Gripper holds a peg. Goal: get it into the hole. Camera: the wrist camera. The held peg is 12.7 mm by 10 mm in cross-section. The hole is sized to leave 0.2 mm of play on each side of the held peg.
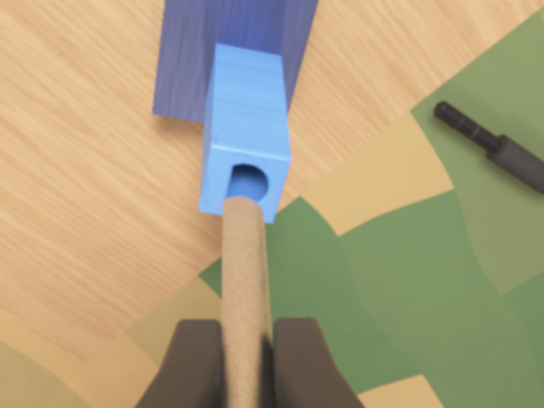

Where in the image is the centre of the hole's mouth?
(243,187)
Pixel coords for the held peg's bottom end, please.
(238,218)
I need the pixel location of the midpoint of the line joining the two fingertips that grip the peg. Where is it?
(247,348)
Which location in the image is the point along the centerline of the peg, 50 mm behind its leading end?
(240,365)
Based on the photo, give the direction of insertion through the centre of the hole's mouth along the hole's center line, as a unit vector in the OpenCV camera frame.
[-0.01, -0.71, 0.70]
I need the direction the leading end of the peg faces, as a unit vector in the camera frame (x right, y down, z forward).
[-0.02, -0.69, 0.73]
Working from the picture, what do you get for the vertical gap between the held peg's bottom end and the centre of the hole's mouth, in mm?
14.2 mm
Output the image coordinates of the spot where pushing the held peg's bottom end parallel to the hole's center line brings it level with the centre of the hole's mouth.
(238,185)
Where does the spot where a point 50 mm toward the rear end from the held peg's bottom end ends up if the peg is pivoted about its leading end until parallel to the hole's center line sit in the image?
(238,371)
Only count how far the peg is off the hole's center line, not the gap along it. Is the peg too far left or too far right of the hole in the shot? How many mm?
Left, 1.4 mm
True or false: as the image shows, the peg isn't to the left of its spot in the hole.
False
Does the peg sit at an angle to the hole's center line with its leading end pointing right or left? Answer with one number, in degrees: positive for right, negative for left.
0
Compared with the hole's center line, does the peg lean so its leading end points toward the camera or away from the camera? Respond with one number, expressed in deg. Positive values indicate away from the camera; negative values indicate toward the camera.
2
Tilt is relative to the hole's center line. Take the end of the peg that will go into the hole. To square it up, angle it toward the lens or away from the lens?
Toward the lens
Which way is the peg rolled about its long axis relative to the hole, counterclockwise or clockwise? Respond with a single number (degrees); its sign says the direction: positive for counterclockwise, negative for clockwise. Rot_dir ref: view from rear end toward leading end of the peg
12
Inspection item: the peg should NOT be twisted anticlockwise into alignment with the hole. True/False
True
